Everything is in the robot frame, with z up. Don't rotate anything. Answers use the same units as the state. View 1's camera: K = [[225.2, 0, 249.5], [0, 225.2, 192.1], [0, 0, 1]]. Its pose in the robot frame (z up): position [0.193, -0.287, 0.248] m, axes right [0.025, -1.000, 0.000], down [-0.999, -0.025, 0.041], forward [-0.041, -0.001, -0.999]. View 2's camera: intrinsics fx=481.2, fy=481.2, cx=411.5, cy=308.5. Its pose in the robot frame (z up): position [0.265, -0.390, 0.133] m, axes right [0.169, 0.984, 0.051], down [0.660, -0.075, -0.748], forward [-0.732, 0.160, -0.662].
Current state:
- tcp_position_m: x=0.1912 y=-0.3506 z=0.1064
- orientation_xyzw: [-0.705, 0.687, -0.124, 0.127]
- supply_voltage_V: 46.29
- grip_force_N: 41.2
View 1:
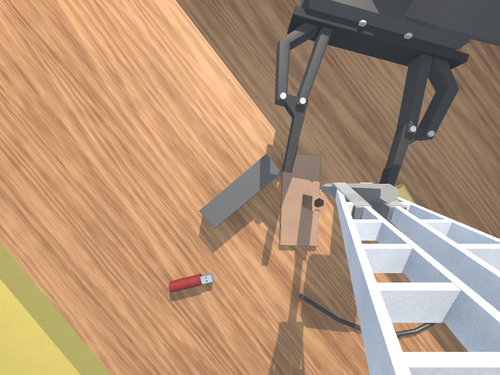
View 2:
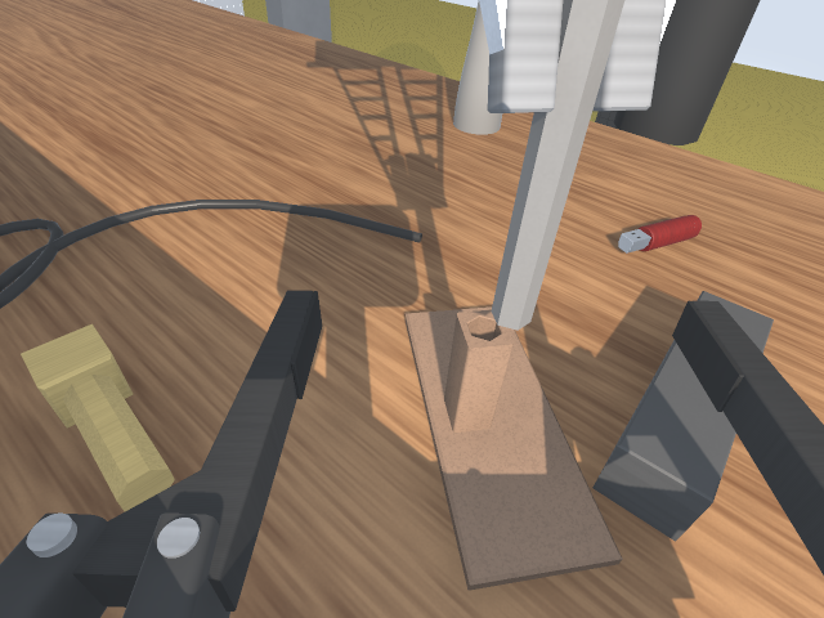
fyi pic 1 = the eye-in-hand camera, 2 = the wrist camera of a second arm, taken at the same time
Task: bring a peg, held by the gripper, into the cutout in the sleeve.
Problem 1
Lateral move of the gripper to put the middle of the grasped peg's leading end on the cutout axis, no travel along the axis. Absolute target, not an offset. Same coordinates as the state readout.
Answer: x=0.1776 y=-0.3502 z=0.1064
